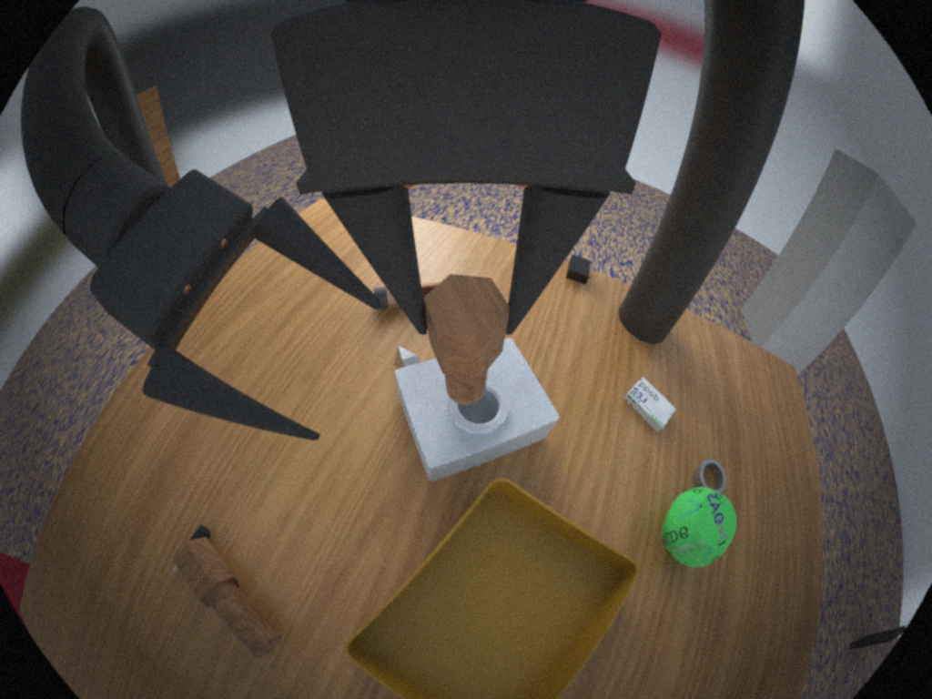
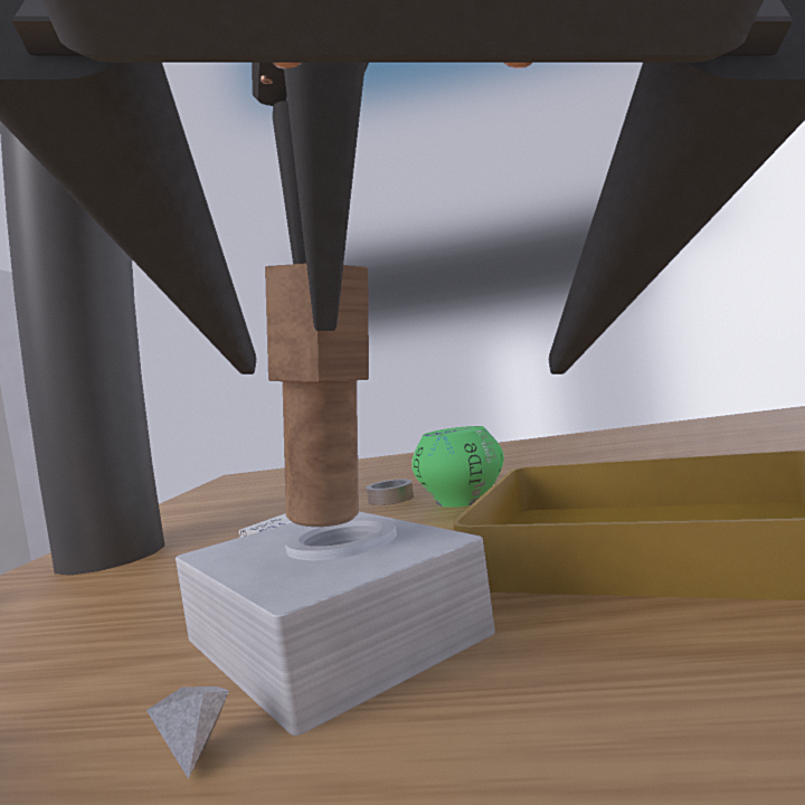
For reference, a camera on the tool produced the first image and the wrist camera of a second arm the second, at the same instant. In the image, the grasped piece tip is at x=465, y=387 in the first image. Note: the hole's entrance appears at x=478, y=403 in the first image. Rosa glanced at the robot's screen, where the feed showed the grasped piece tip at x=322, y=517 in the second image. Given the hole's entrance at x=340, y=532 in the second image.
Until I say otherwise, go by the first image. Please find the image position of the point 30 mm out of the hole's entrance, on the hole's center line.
x=483, y=383
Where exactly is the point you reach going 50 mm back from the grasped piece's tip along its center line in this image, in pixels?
x=465, y=355
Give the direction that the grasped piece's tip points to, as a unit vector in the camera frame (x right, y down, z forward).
[0.00, 0.53, 0.85]
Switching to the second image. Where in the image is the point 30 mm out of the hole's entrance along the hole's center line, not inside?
x=330, y=466
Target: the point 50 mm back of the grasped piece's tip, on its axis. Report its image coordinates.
x=320, y=399
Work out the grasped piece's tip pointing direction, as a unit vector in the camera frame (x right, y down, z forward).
[0.01, 0.99, 0.11]
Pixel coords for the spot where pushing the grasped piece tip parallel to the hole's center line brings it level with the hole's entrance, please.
x=326, y=542
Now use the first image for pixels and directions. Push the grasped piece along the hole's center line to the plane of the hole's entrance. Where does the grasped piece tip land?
x=464, y=394
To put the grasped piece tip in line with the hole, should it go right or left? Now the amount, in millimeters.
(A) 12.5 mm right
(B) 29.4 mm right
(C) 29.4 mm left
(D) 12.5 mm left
A
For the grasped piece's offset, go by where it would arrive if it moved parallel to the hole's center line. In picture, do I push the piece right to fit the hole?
Yes
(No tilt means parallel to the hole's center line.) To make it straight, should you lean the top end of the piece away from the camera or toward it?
away
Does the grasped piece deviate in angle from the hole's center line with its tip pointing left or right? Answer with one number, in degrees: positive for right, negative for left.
3
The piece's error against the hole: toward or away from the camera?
Away
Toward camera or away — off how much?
5.6 mm away from the camera.
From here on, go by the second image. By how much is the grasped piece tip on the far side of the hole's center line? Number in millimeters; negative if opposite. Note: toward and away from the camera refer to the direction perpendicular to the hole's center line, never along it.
-11.9
